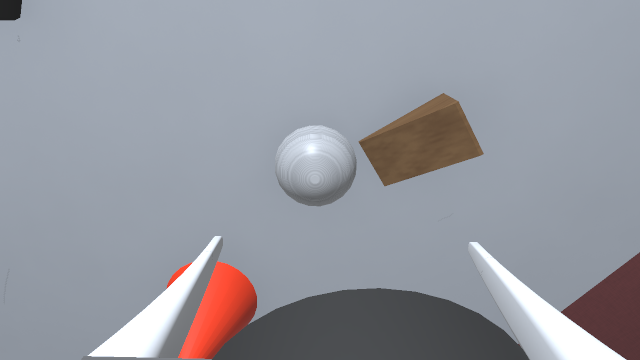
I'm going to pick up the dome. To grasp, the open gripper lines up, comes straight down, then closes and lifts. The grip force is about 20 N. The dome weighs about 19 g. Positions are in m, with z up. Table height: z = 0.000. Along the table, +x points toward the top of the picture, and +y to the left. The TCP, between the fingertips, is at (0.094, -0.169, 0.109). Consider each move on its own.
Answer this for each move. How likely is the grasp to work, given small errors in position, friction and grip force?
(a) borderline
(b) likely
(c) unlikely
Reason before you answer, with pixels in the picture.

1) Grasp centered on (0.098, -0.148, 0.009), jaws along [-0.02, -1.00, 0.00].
Open fingertips: (225, 148) and (375, 152)
Their height above the table: 0.009 m
Way in: clear.
The fingers overlap it by 0.014 m from their tips.
They meet a corner or a slope.
That's too steep for friction to hold.
Answer: c

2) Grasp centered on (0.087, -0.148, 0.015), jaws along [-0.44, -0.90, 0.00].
Open fingertips: (228, 141) and (365, 204)
Their height above the table: 0.015 m
Way in: clear.
The fingers overlap it by 0.009 m from their tips.
They meet a corner or a slope.
That's too steep for friction to hold.
Answer: c
